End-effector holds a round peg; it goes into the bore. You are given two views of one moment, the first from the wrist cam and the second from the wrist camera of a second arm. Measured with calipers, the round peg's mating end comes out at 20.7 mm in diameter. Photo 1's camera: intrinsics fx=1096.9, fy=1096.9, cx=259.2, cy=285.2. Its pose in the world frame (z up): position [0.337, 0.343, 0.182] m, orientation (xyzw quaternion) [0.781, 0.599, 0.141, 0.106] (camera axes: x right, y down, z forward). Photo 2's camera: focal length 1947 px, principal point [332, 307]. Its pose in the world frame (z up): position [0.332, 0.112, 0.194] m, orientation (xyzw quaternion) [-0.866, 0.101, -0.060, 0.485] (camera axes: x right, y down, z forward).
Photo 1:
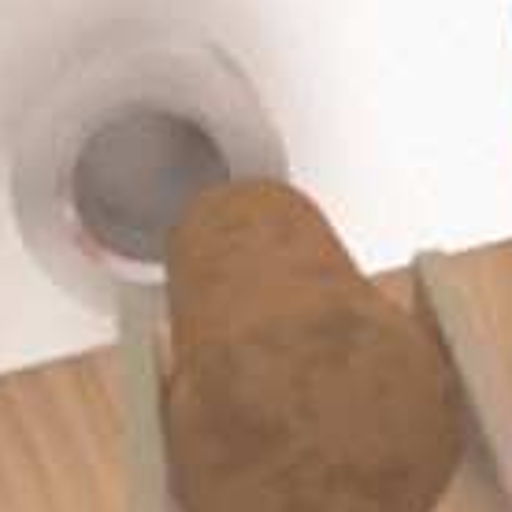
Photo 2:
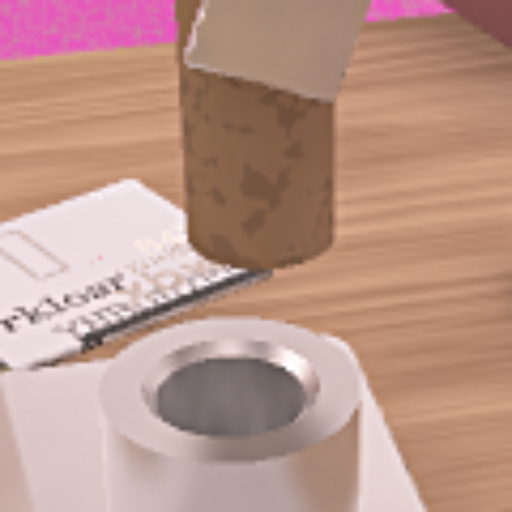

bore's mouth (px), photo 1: [152, 192]
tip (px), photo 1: [252, 262]
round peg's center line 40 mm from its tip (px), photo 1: [304, 409]
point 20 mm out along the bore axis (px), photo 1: [152, 238]
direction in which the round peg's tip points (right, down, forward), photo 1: [-0.11, -0.32, 0.94]
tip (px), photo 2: [261, 233]
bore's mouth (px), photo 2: [230, 386]
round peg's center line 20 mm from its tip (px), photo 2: [257, 101]
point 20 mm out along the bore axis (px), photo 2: [227, 261]
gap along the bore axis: 17.8 mm
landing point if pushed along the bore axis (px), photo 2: [262, 342]
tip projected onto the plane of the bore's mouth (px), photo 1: [240, 220]
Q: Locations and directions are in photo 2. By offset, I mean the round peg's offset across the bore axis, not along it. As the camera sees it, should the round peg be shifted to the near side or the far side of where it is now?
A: the near side
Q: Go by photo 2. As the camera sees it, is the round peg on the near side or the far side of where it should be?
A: the far side
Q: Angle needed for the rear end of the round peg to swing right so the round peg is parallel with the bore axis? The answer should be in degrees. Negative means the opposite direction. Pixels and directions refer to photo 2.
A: 1
